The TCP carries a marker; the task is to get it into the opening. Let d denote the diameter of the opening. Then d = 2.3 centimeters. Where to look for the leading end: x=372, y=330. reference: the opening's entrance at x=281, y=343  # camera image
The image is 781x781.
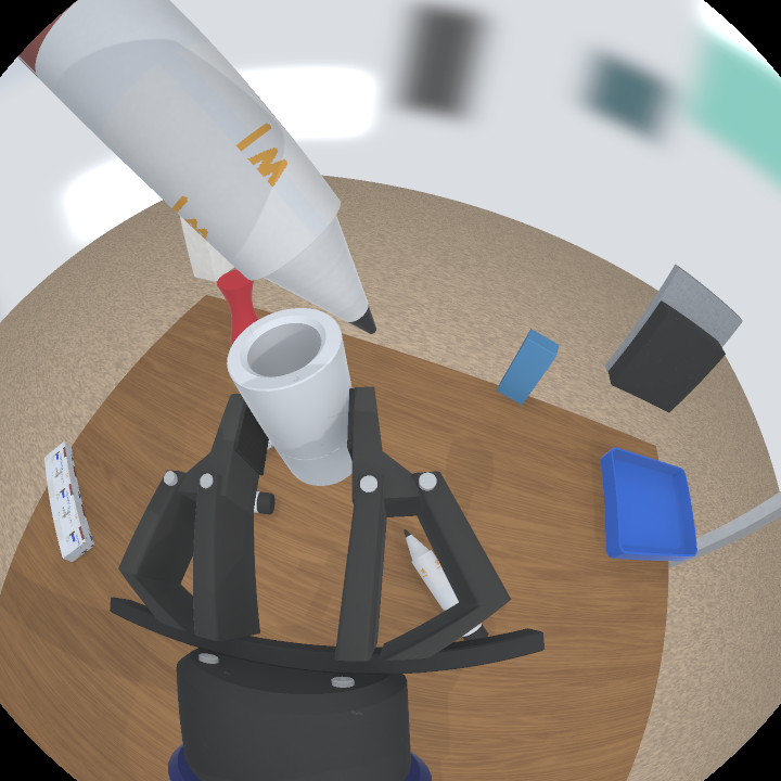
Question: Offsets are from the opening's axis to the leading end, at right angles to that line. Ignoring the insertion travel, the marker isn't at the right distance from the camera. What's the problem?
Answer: It's too close to the camera.
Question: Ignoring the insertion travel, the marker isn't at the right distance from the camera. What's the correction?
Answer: Move it farther from the camera.
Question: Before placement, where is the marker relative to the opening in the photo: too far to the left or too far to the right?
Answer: It's too far to the right.
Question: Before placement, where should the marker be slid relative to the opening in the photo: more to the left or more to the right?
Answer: It should be slid more to the left.
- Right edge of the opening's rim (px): x=319, y=332
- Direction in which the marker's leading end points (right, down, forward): [0.45, 0.45, 0.77]
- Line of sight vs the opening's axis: 52°
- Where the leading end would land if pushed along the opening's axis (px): x=377, y=384
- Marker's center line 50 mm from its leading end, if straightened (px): x=349, y=51
